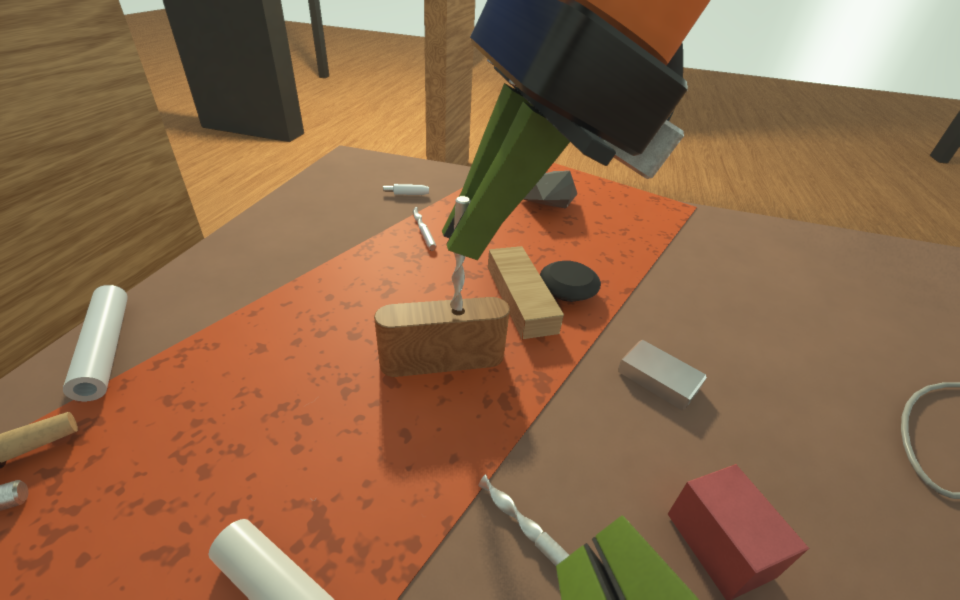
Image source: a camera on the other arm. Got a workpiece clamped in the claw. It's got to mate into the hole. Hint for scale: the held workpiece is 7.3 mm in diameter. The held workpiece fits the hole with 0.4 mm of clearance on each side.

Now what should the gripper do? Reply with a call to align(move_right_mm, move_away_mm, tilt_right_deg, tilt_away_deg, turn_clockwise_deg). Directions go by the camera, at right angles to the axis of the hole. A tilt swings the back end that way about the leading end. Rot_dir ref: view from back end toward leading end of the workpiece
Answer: align(1.2, 2.4, -1, -2, 0)
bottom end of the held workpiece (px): [456, 308]
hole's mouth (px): [458, 311]
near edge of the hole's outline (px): [458, 315]
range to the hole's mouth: 27.3 cm
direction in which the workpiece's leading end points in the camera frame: [-0.08, 0.80, 0.60]
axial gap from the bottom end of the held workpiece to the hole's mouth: 4 mm
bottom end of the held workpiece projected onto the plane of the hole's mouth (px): [456, 313]
